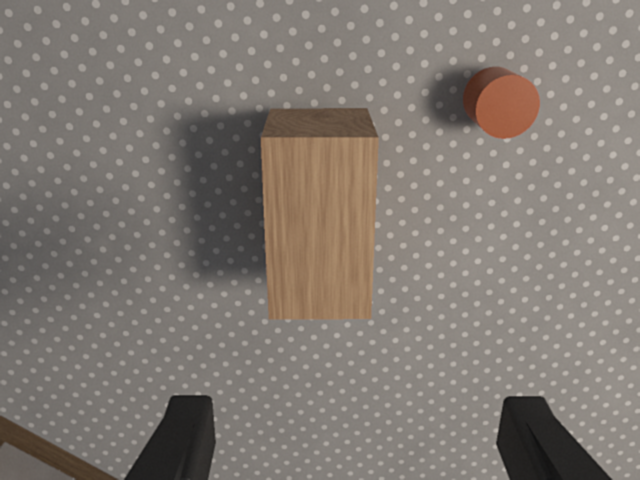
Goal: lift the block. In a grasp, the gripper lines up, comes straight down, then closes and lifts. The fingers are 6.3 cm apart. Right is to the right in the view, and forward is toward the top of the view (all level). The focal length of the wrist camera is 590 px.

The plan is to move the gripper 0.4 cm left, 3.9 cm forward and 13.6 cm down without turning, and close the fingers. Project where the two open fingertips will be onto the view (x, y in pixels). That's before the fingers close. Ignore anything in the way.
(249, 112) and (405, 113)

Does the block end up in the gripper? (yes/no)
yes
